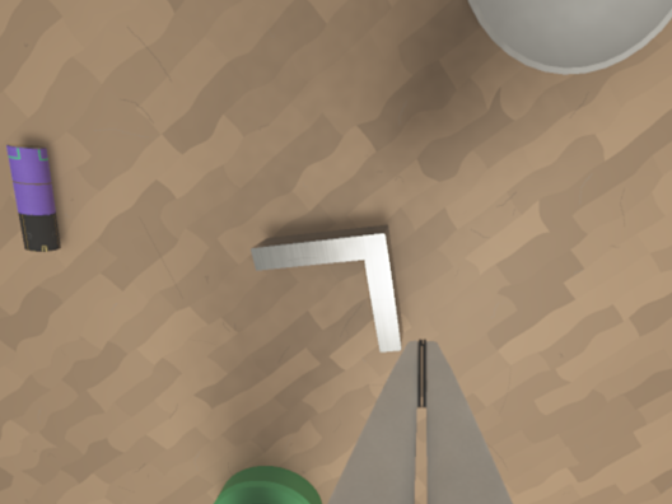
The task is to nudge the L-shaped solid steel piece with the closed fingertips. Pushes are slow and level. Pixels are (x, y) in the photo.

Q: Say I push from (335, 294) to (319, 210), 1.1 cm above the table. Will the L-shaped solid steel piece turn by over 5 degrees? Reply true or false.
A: true
